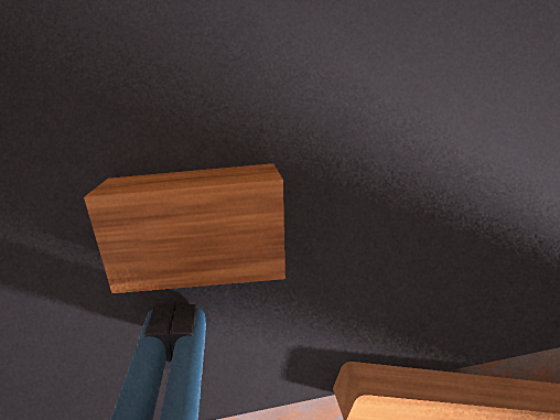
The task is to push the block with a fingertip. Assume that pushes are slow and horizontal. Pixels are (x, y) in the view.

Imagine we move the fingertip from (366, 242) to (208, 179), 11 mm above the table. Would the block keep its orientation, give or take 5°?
No
